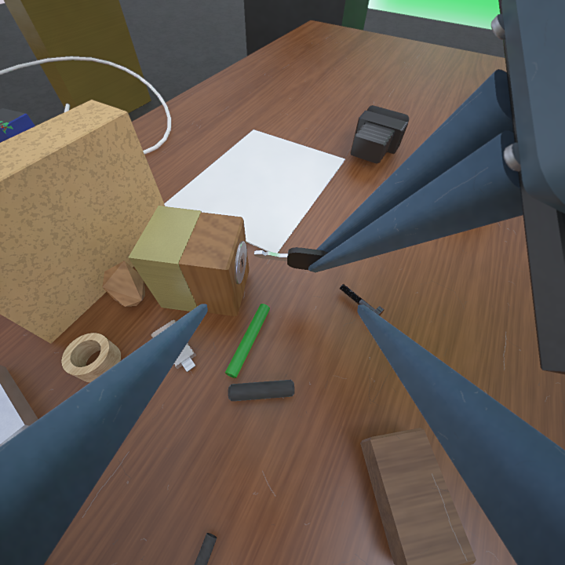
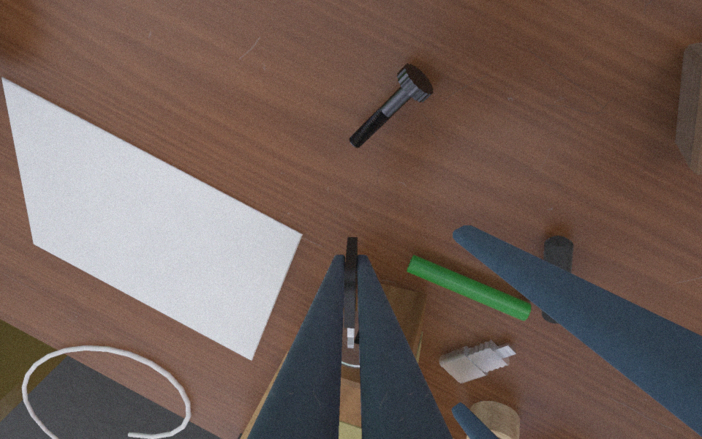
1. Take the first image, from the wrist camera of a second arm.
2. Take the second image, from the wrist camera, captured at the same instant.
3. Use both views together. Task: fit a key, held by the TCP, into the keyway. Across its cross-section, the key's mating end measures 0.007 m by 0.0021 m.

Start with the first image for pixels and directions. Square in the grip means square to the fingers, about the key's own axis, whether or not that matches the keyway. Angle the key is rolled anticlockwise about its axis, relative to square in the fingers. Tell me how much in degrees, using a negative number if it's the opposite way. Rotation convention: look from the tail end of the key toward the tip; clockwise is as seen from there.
-3

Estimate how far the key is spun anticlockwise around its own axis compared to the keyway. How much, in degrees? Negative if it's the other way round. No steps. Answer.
16

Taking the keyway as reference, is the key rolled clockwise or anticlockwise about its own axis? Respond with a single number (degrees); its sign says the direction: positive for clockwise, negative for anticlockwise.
-16

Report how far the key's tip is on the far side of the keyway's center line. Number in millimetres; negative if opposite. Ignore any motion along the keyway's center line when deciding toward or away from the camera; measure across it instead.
-9.0

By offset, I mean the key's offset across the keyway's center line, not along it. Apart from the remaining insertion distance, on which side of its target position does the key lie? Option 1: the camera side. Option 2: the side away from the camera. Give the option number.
1
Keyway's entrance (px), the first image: [242, 263]
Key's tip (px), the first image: [254, 253]
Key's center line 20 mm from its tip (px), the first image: [288, 257]
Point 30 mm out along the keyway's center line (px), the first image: [290, 269]
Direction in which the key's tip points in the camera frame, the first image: [-0.99, -0.13, 0.05]
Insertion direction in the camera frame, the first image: [-0.99, -0.13, 0.05]
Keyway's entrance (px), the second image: [359, 336]
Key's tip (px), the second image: [350, 345]
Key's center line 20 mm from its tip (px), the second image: [351, 306]
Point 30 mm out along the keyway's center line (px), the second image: [360, 279]
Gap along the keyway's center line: 8.4 mm
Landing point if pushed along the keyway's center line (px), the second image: [350, 360]
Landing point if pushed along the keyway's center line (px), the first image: [240, 251]
